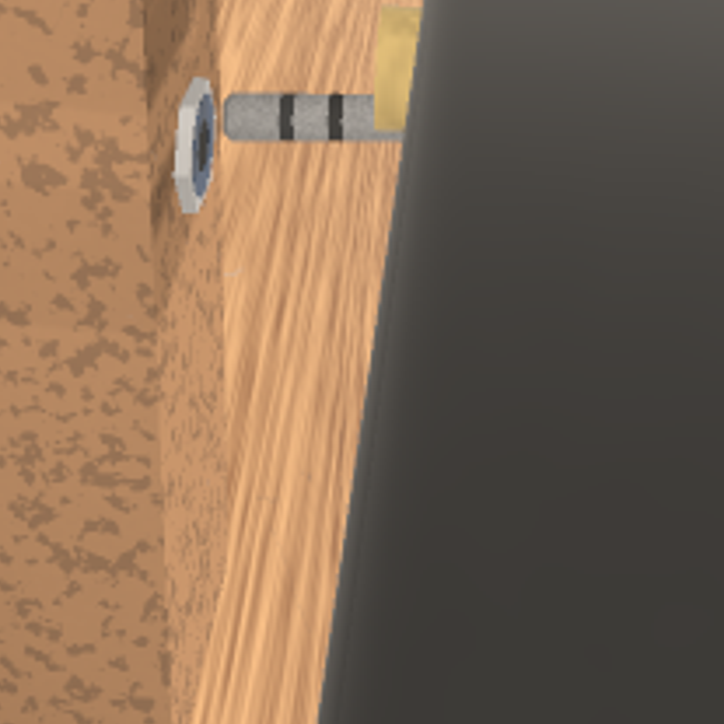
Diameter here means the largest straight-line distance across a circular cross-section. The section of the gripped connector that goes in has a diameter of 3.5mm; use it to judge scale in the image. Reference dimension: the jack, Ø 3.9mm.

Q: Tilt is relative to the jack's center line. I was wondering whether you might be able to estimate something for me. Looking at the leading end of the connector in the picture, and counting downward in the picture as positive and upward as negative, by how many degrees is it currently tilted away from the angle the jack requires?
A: +2°

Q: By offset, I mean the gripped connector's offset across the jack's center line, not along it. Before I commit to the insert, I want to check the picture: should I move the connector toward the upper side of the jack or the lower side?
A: Move it toward the lower side in the picture.
